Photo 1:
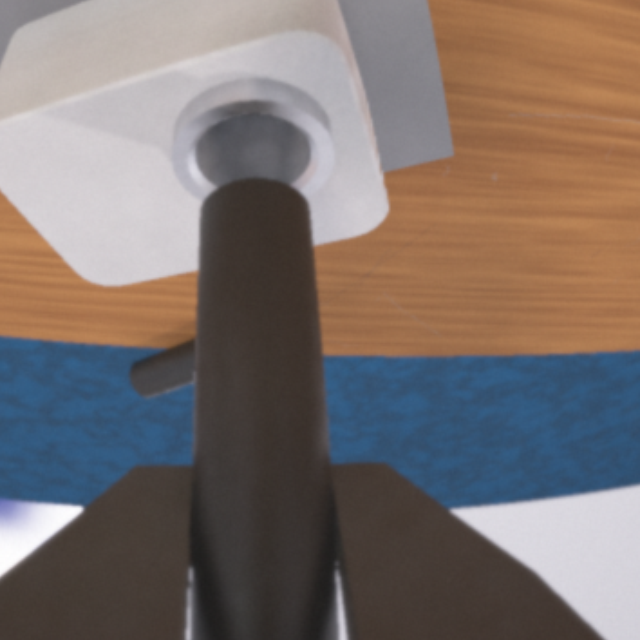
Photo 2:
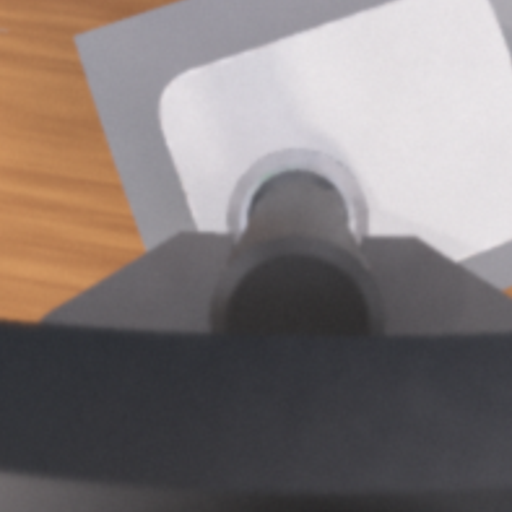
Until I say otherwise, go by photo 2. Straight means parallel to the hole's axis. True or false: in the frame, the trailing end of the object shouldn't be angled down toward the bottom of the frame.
False
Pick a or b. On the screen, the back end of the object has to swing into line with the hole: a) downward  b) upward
a
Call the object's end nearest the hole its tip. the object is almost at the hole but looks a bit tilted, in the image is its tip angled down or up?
its tip is angled down.
